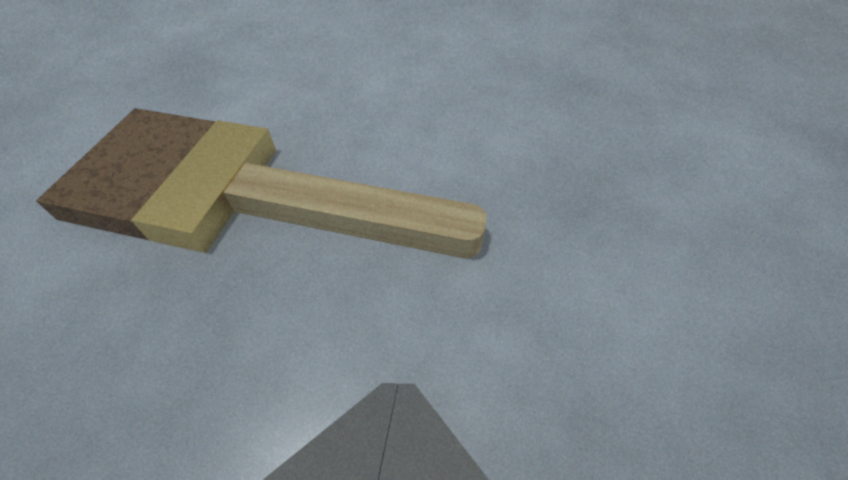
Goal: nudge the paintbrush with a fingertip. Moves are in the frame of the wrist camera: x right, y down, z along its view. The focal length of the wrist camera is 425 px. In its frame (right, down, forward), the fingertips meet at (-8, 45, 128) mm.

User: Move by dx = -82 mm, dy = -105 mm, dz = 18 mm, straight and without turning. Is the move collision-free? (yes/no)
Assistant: yes

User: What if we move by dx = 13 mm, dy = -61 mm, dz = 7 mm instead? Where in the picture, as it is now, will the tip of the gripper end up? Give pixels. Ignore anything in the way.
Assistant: (442, 190)

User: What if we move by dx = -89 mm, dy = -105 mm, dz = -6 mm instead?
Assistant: (89, 33)

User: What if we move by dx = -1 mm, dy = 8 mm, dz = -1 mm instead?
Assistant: (396, 417)

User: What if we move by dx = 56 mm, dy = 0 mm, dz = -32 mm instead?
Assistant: (641, 441)

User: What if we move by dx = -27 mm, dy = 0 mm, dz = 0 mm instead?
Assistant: (308, 390)
